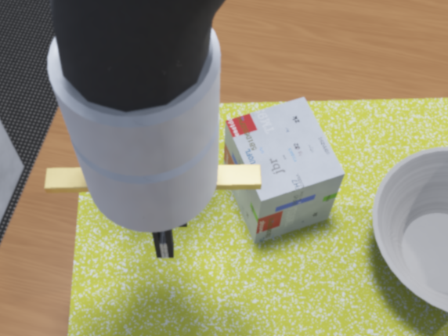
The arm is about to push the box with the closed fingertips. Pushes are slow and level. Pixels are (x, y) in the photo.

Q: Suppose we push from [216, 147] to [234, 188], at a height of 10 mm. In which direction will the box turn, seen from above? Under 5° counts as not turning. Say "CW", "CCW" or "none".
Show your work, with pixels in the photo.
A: In the photo, it goes mostly down.
The center of mass is at [278, 171]. Projected to the push's height, it's at [275, 188].
The push's line passes left of the center of mass.
Pushing down, left of the center of mass, turns it counterclockwise.
Answer: CCW
